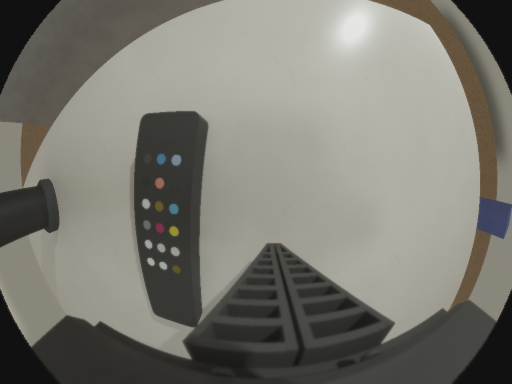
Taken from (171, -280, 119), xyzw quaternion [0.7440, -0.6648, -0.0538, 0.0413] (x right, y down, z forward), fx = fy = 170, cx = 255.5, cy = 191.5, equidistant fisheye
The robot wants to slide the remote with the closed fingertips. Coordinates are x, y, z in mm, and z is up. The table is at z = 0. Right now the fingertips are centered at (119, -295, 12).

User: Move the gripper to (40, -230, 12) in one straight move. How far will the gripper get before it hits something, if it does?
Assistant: About 78 mm

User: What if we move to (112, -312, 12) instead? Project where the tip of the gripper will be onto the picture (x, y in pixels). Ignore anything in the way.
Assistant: (295, 257)

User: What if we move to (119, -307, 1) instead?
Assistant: (287, 242)

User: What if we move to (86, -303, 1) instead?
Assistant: (275, 276)

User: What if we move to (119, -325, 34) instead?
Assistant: (324, 266)

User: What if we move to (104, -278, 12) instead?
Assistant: (246, 263)
